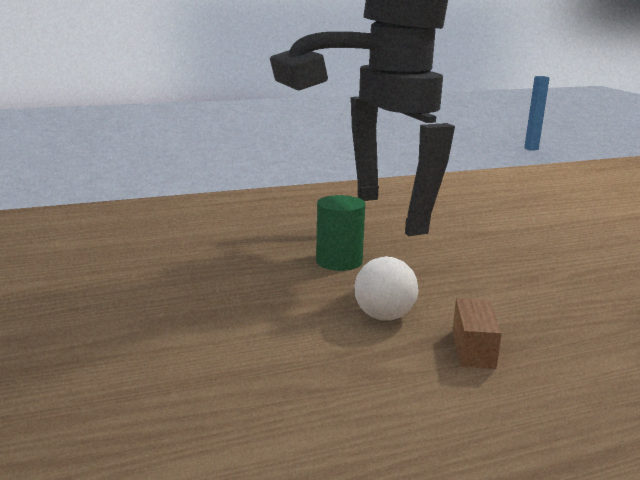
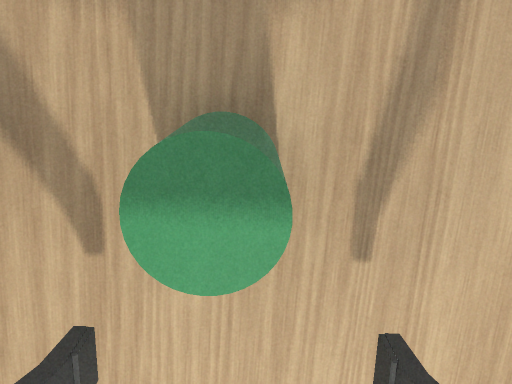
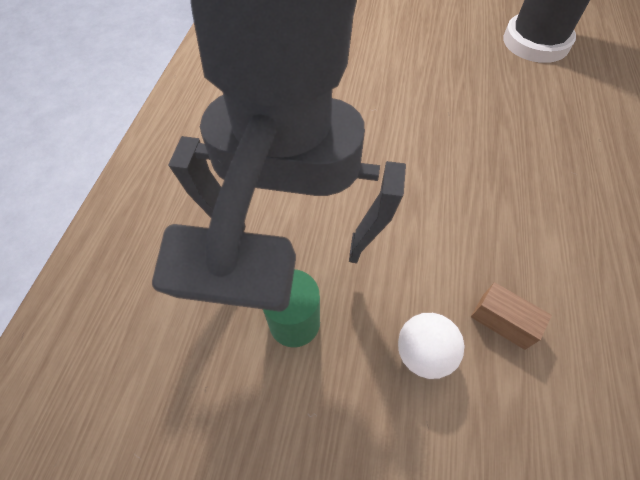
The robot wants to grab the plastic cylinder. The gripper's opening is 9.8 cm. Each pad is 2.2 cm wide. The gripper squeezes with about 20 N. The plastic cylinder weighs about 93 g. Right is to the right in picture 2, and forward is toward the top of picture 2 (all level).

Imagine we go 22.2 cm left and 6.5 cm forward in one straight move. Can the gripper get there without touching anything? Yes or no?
No
